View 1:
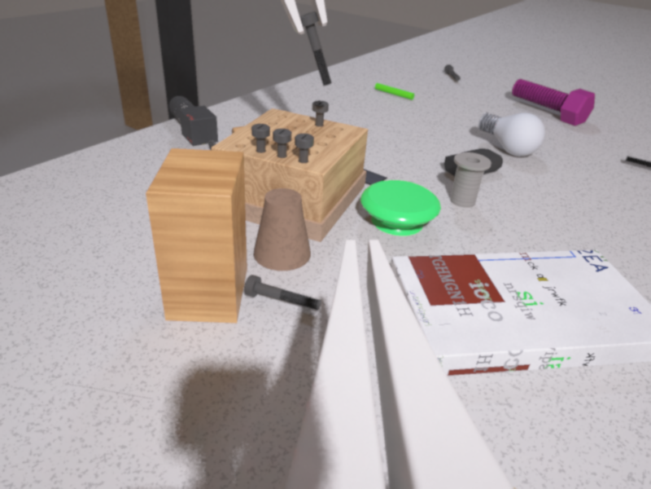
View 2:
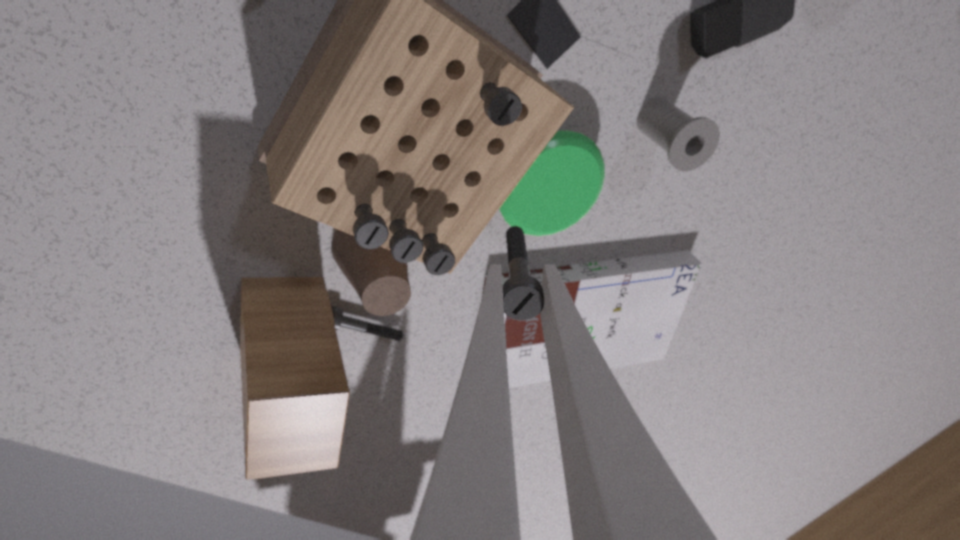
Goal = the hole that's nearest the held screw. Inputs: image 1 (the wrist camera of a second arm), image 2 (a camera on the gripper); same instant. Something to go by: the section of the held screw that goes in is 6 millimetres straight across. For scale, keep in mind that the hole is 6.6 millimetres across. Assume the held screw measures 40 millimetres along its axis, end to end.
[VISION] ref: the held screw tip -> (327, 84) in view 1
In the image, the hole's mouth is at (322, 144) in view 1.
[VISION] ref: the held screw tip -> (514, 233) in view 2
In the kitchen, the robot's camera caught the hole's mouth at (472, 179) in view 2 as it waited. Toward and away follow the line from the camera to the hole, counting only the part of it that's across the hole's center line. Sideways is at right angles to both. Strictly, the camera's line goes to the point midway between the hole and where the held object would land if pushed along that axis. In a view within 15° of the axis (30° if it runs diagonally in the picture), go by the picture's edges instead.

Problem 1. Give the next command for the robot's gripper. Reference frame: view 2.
Swing the held screw's back end 12° right and 17° farther from the camera, pivoting on its tip. Move the held screw 1.3 mm left. Then push it straight in.
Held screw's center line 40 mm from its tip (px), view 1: (306, 15)
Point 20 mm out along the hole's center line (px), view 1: (324, 114)
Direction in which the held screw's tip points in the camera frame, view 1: [0.29, 0.82, 0.50]
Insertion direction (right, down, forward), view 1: [-0.06, 0.82, 0.57]
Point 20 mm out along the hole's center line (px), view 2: (491, 206)
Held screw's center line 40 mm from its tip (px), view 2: (522, 302)
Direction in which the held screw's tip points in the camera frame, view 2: [0.00, -0.50, 0.87]
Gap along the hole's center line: 38.3 mm
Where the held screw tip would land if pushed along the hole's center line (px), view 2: (475, 177)
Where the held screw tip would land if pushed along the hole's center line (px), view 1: (323, 143)

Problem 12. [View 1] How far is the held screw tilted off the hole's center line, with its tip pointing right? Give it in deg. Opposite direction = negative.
+21

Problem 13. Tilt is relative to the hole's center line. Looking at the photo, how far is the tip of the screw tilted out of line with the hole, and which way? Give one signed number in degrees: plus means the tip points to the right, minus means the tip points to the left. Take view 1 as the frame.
21°

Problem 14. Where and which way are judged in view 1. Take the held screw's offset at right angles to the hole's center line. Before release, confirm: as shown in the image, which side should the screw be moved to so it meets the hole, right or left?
Left

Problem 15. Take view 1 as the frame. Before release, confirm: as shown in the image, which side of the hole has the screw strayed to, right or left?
Right

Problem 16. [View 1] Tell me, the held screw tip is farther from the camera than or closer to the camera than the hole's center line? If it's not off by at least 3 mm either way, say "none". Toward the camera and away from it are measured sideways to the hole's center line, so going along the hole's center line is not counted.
none
